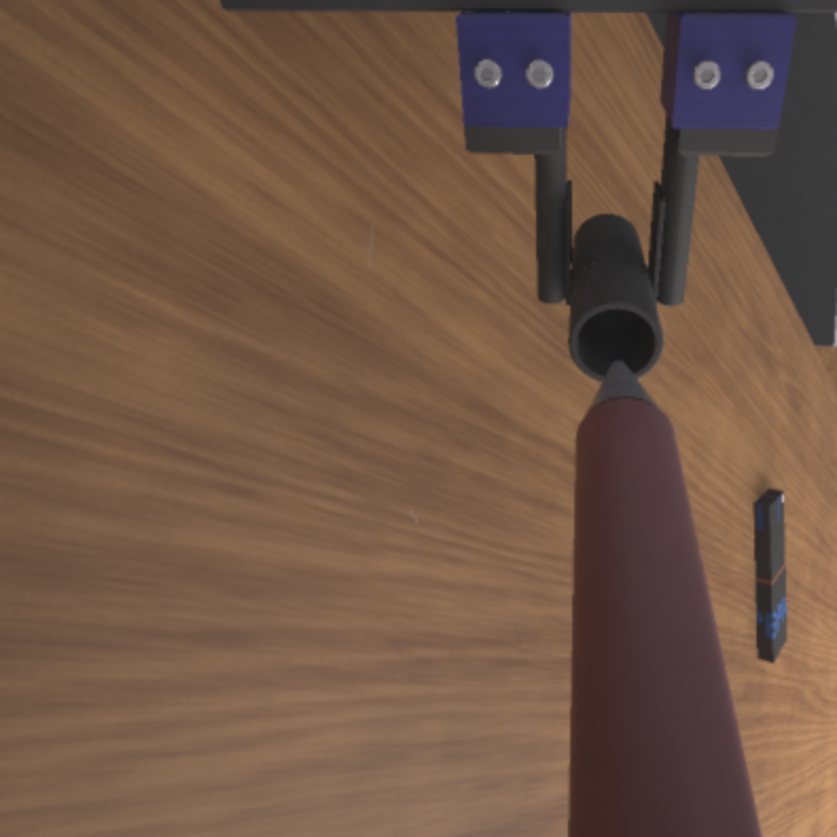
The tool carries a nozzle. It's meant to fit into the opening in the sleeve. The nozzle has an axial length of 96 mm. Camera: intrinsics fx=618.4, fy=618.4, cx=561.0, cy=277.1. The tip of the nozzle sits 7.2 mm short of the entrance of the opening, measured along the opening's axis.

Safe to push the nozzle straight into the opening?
Yes. It's lined up and straight, so slide it straight in.
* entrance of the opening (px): [616, 344]
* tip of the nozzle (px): [618, 367]
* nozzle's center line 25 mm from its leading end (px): [629, 480]
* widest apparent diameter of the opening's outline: 79 px
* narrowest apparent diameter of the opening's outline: 69 px
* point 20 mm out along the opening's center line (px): [623, 417]
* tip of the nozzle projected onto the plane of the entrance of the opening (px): [616, 344]
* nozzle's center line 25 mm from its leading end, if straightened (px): [629, 480]
